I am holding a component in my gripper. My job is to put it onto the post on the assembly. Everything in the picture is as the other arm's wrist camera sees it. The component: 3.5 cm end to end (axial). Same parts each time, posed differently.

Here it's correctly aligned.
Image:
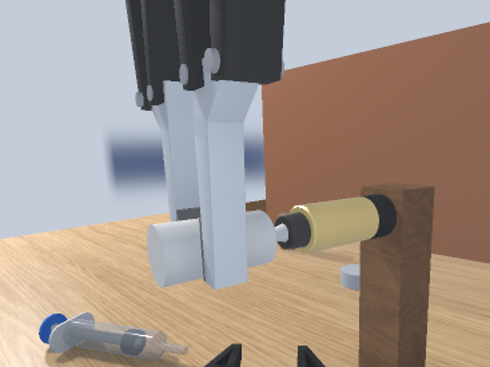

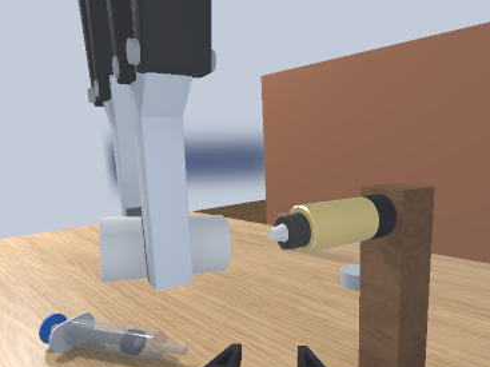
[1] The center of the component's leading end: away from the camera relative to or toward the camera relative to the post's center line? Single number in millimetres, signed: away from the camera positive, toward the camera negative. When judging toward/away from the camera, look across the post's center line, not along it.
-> +3.7
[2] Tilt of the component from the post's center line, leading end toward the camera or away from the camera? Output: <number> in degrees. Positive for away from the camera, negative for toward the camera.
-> -4
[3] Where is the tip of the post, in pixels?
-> (271, 235)
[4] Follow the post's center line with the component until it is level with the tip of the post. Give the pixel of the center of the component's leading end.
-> (266, 234)
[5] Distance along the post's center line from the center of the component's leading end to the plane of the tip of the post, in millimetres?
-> 16.6 mm

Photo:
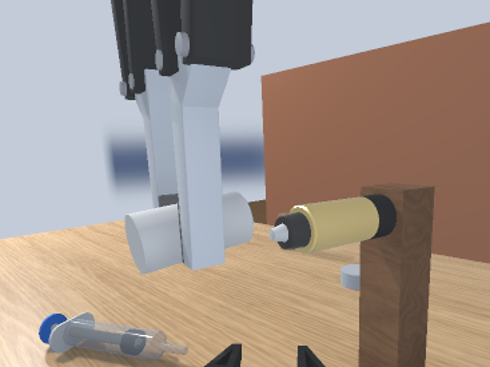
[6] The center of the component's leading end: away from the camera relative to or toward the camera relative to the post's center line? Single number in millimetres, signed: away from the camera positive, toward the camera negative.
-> +6.1
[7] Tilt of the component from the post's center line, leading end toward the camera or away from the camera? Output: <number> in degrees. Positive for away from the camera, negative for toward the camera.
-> +1
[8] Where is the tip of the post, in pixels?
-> (271, 235)
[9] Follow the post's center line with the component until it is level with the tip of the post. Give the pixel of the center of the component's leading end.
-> (259, 214)
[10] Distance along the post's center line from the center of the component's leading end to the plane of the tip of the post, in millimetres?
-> 7.7 mm

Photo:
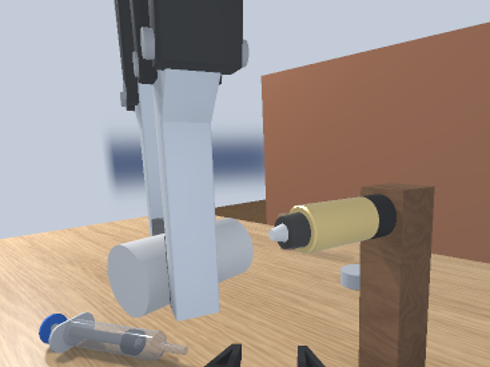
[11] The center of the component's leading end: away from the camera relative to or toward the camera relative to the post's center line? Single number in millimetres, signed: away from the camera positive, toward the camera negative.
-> -1.7
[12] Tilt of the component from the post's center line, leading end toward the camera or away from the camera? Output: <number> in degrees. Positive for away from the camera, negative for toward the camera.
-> +17
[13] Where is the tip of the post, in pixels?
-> (271, 235)
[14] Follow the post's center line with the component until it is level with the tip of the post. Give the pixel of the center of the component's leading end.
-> (274, 237)
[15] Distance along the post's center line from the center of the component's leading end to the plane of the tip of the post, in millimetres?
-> 15.7 mm

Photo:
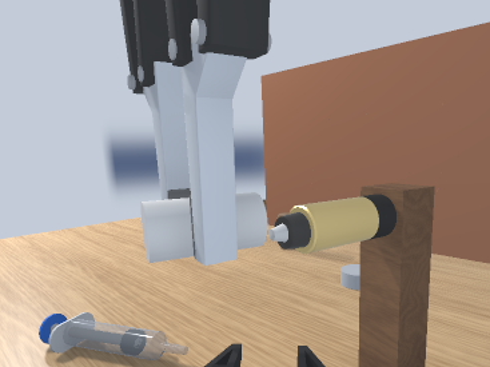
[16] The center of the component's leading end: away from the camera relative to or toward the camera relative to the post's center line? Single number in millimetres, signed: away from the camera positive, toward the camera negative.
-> -1.0
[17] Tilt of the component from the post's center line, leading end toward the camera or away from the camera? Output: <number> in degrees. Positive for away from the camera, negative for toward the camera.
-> -9
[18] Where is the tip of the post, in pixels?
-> (271, 235)
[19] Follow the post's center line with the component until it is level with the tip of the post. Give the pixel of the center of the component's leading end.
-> (270, 217)
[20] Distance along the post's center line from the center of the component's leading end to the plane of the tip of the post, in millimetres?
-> 4.9 mm

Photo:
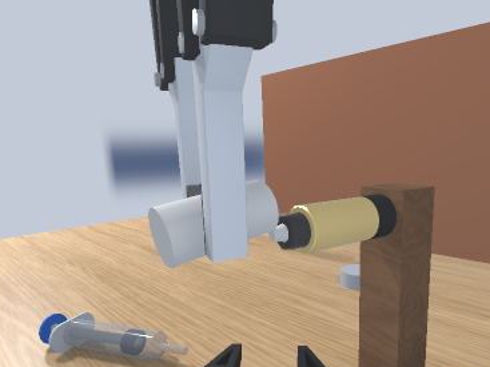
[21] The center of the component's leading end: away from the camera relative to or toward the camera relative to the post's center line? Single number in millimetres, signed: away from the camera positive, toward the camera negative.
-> -1.1
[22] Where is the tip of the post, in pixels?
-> (271, 235)
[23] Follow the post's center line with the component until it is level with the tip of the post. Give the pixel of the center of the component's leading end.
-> (268, 205)
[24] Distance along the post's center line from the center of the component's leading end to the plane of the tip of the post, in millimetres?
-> 2.1 mm

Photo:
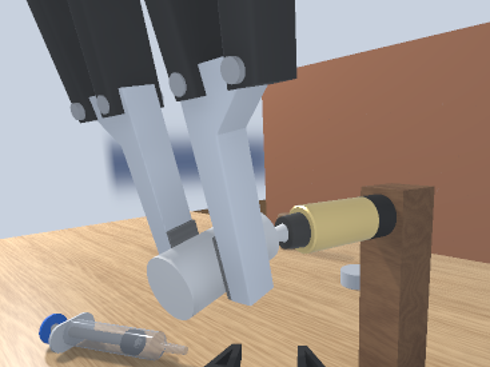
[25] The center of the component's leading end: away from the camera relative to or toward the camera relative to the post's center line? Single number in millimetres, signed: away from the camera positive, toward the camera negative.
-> -2.8
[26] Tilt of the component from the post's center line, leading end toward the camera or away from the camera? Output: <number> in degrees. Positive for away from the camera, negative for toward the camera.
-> +15
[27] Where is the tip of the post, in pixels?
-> (271, 235)
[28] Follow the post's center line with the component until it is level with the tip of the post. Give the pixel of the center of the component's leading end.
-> (275, 231)
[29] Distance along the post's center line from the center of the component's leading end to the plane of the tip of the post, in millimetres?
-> 7.0 mm

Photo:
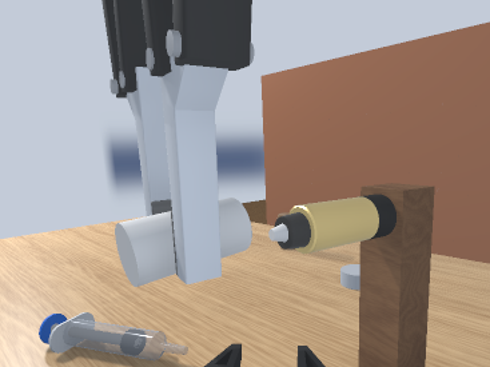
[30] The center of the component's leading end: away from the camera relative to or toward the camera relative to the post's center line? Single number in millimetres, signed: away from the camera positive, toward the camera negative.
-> +1.7
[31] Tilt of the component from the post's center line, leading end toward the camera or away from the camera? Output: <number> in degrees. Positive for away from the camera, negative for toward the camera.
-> +3
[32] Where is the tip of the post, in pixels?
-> (271, 235)
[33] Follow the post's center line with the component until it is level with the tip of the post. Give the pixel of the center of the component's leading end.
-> (266, 219)
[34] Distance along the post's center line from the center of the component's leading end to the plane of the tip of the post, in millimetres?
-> 11.3 mm
